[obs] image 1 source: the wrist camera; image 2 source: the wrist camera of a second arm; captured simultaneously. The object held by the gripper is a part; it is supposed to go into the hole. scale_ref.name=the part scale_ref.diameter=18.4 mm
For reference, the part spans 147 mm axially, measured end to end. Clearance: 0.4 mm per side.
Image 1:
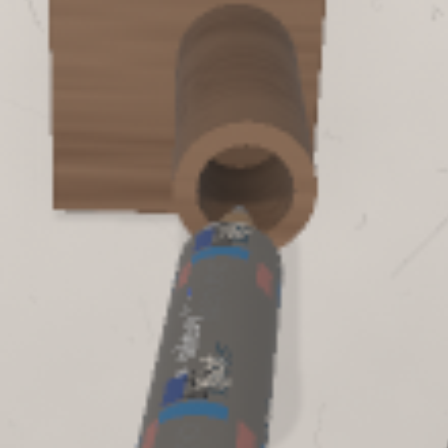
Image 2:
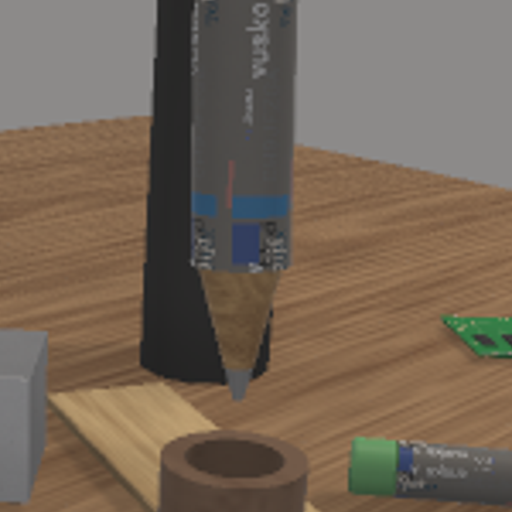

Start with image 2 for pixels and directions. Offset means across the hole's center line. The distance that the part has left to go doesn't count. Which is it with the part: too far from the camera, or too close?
Too far from the camera, 1.8 mm.

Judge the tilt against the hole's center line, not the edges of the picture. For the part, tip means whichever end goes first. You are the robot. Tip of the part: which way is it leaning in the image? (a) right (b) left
a

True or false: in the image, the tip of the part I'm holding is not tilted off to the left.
True

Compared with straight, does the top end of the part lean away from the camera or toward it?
away

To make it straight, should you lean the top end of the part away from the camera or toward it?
toward

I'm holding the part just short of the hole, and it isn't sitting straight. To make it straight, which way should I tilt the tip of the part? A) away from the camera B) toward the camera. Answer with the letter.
A
